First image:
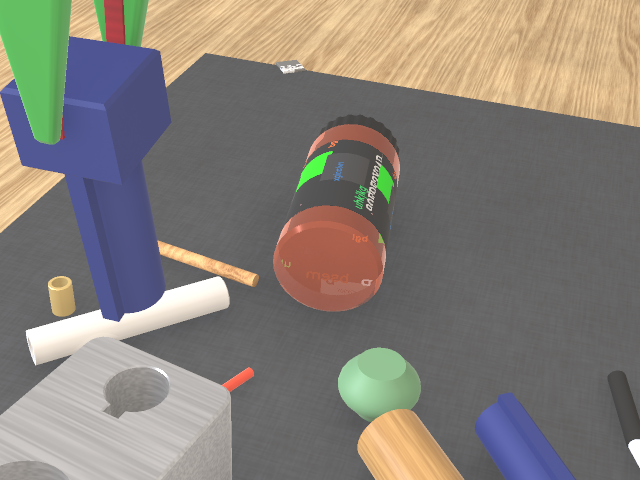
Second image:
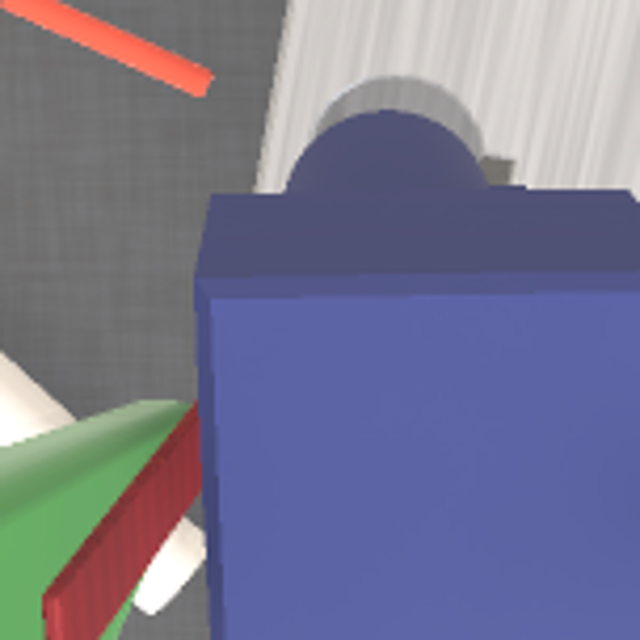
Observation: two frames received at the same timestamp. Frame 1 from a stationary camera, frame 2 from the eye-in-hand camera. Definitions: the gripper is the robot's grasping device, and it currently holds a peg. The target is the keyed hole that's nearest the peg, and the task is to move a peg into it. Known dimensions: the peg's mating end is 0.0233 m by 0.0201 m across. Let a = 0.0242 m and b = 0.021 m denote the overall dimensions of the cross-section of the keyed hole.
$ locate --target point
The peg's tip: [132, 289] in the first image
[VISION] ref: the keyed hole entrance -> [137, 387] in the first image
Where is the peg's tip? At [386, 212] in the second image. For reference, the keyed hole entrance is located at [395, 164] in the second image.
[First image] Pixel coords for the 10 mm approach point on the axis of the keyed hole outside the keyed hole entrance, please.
[135, 365]

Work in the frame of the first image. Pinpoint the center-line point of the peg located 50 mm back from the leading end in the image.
[101, 153]

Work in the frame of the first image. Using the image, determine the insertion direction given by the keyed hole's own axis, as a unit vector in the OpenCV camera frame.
[-0.04, 0.82, 0.56]

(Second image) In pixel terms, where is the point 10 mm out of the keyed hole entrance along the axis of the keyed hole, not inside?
[387, 180]

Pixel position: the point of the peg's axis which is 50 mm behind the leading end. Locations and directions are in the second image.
[417, 375]

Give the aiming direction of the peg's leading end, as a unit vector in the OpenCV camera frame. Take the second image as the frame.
[-0.12, -0.34, 0.93]

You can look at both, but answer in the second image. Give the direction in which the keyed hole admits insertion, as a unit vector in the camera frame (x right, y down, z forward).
[0.02, -0.31, 0.95]

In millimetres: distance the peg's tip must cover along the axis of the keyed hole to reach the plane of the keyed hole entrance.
44.6 mm

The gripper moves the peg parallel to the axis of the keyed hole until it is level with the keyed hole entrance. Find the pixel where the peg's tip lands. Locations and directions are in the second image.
[422, 134]

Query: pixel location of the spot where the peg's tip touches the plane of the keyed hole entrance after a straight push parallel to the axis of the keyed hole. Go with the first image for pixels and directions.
[142, 396]

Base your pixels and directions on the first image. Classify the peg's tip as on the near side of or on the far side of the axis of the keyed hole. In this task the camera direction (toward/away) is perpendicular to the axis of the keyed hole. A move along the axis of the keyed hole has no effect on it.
Near side

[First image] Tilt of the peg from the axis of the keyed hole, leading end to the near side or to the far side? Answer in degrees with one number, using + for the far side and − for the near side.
6.1

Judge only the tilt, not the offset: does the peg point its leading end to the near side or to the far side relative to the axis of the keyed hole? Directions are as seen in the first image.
Far side

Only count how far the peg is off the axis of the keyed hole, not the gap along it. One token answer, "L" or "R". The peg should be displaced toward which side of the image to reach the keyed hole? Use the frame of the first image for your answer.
L

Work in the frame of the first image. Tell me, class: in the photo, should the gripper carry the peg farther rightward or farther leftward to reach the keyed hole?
It should carry it farther leftward.

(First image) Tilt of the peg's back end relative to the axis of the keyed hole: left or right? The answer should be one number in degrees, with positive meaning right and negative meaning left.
-5.2

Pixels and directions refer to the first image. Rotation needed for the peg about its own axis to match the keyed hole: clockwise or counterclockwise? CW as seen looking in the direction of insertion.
Clockwise

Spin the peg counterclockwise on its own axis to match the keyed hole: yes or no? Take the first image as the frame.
No
